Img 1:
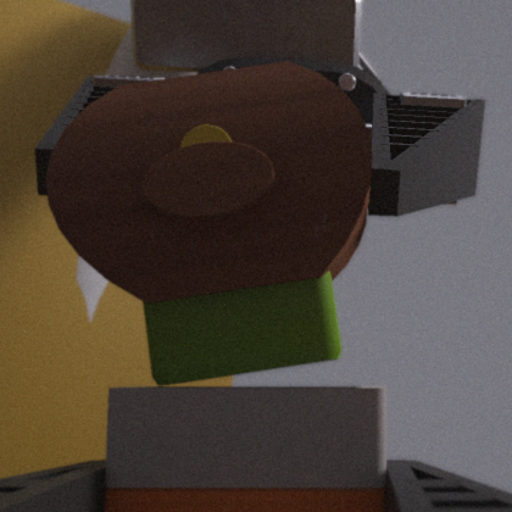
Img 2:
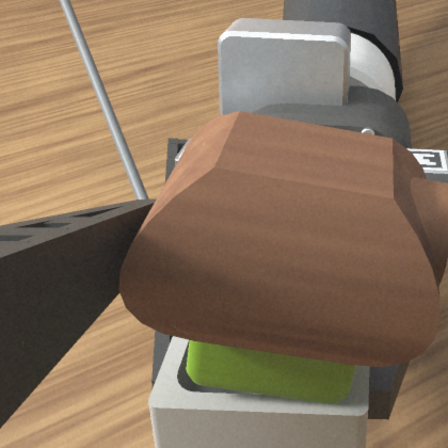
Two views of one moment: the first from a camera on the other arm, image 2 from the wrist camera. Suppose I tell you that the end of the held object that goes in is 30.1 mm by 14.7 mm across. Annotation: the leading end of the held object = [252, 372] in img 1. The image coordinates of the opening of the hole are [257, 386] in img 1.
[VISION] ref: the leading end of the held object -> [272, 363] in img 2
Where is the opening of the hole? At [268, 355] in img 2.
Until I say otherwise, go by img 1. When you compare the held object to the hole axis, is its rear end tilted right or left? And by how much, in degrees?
left, 9°

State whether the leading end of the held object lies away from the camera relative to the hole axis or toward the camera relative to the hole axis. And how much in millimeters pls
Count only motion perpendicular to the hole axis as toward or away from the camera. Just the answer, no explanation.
away, 3.9 mm

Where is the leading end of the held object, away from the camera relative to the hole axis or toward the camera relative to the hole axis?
away
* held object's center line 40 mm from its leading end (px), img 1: [220, 136]
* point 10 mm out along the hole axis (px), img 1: [258, 323]
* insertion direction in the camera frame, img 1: [0.00, 0.99, -0.12]
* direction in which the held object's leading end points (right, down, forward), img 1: [0.15, 0.98, -0.10]
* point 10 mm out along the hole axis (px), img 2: [267, 317]
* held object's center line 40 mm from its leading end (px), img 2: [304, 189]
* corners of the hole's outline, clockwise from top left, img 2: [196, 317], [354, 323], [350, 398], [170, 391]
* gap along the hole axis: 2.4 mm
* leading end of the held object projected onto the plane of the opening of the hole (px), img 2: [272, 371]
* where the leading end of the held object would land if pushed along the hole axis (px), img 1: [252, 386]
